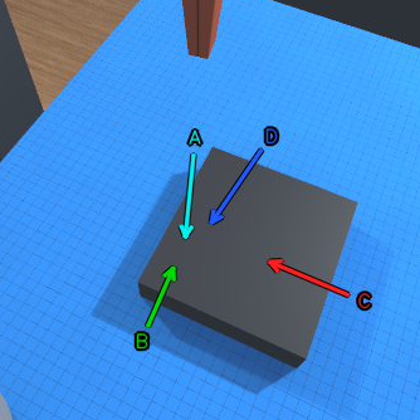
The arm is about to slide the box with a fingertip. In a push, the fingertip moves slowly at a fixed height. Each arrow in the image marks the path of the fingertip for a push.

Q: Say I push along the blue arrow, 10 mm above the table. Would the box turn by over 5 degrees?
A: Yes
